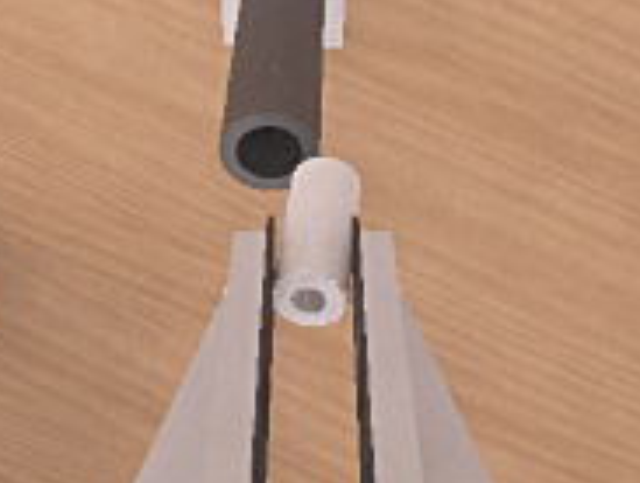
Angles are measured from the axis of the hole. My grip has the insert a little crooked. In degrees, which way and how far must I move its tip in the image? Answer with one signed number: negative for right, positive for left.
5°
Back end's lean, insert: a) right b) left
b
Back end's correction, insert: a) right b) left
a
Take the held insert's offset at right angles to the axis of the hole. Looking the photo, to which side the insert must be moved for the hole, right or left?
Left
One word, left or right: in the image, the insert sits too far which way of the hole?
right
